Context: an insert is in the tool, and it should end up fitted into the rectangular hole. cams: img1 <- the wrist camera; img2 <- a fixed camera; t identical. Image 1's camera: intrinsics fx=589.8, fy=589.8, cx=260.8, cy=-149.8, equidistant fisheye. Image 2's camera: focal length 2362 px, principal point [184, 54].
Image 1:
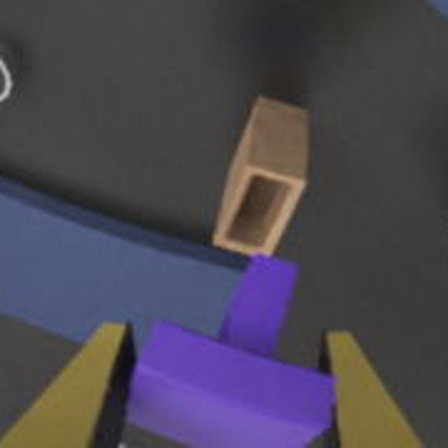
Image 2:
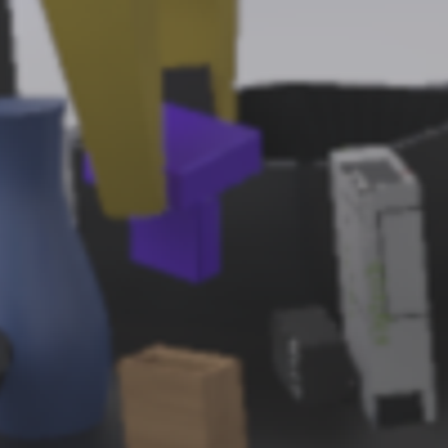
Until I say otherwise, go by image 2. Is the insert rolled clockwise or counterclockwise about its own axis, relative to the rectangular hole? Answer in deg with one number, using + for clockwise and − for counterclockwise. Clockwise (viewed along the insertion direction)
-1

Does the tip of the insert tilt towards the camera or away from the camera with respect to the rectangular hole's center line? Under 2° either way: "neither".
away

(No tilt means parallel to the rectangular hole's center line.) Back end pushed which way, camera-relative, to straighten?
Away from the camera.

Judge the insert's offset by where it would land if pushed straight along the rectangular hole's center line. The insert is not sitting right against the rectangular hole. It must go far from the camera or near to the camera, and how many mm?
Near to the camera, by 3 mm.

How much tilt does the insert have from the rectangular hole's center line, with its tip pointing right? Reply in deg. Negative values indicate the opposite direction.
-3

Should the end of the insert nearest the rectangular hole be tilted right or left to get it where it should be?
right

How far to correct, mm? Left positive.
2 mm

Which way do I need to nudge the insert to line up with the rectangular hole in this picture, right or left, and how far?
Left, 2 mm

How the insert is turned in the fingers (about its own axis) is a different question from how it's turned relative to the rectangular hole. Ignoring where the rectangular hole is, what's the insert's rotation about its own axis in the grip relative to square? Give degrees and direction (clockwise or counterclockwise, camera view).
15° clockwise
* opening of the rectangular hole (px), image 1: [257, 215]
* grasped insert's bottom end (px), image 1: [262, 286]
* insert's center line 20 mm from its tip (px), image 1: [238, 354]
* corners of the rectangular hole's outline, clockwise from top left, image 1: [253, 175], [292, 186], [261, 251], [224, 240]
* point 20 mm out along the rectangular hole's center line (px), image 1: [250, 264]
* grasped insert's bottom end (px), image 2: [175, 264]
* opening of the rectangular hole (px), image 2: [178, 361]
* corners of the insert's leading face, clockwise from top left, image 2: [130, 258], [153, 246], [220, 269], [198, 282]
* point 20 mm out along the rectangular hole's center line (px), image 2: [172, 292]
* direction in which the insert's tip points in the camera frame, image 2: [0.02, 0.93, 0.36]
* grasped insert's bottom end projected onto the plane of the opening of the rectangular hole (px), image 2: [184, 357]
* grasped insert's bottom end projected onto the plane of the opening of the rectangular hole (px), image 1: [270, 216]
